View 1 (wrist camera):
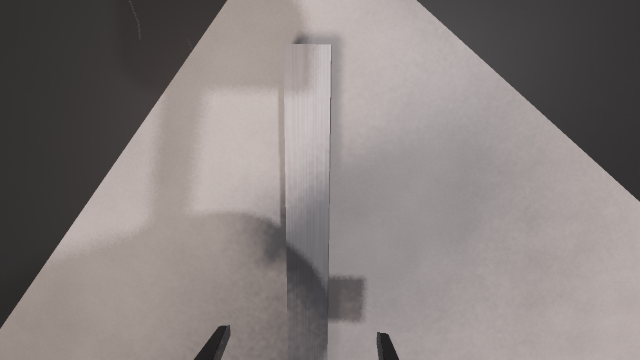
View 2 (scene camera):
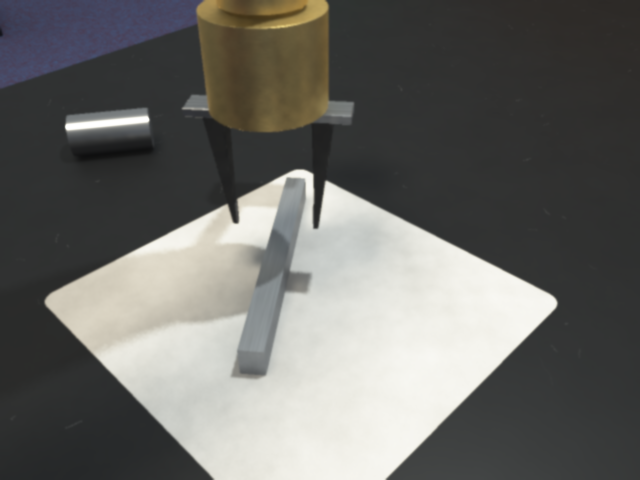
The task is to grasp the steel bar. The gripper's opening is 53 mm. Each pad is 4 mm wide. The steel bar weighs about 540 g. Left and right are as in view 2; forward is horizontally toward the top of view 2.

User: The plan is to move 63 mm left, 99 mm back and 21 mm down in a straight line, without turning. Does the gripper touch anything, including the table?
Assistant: No
